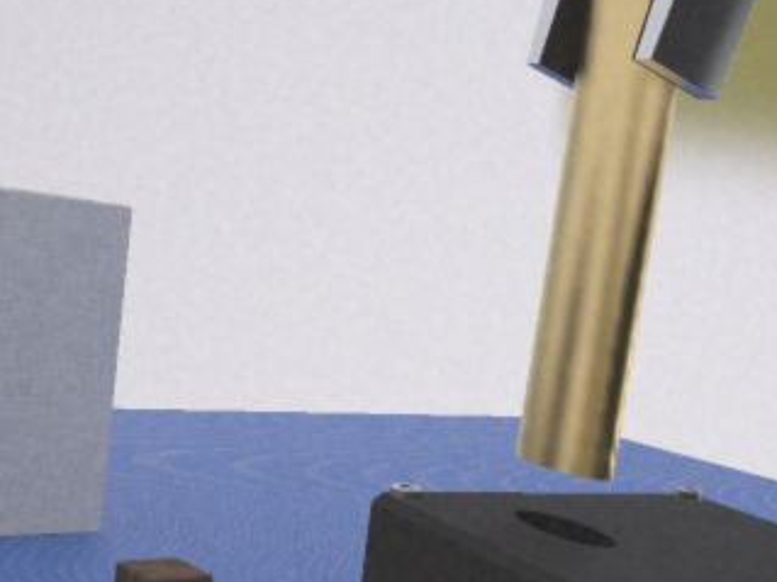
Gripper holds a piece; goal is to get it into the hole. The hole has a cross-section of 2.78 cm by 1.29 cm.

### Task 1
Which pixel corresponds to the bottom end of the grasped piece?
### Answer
(562, 466)

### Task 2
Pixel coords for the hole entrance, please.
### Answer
(564, 528)

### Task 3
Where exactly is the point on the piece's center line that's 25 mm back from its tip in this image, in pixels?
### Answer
(584, 332)

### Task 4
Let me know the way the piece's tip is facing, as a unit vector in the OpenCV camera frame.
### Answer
[-0.16, 0.98, 0.10]

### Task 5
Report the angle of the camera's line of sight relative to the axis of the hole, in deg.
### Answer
78 deg

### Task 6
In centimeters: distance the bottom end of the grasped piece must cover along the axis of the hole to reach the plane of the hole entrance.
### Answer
1.2 cm

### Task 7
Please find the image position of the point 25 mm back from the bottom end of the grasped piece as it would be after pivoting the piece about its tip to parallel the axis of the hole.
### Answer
(582, 332)

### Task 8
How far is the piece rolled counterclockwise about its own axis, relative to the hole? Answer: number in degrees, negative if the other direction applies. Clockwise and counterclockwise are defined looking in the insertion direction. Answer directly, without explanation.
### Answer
0

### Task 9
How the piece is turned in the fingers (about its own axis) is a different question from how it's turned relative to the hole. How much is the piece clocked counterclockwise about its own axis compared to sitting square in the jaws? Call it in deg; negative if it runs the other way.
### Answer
0

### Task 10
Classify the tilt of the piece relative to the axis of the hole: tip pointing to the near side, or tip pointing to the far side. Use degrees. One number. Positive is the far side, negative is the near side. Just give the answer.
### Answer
-2

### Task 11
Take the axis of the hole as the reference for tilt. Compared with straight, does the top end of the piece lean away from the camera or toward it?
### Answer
away

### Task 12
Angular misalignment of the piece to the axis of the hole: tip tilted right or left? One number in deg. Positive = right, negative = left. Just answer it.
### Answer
-1

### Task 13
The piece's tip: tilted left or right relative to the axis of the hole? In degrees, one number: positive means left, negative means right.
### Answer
1
